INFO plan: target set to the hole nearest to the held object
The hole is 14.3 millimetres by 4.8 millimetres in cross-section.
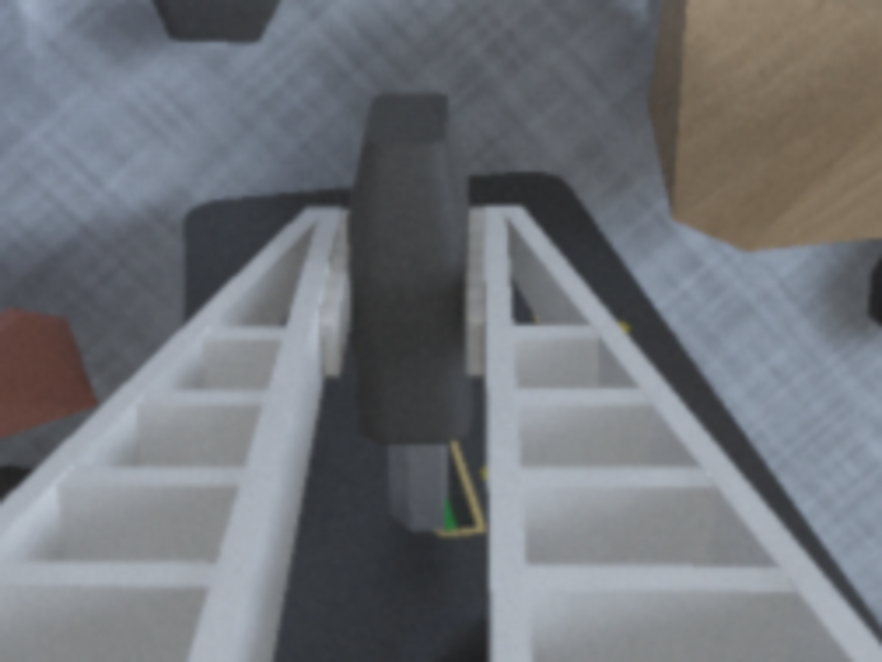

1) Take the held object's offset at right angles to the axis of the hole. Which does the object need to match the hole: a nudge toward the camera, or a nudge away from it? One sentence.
It needs a nudge away from the camera.
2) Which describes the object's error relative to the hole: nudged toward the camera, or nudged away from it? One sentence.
It's nudged toward the camera.
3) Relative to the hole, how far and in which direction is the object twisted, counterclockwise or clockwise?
It's twisted 12° clockwise.
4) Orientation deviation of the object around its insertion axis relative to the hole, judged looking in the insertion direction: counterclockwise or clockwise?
clockwise
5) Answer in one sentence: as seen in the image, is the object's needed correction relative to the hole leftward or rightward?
Its needed correction is rightward.
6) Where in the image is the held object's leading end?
[420, 481]
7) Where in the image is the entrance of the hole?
[436, 482]
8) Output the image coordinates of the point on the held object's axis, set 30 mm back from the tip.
[408, 159]
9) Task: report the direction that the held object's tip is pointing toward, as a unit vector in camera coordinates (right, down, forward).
[0.04, 0.95, 0.32]
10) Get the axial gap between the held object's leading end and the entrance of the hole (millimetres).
3.0 mm
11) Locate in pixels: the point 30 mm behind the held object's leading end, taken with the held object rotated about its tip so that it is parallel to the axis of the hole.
[408, 159]
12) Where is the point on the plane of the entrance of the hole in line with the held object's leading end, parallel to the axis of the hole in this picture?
[421, 511]
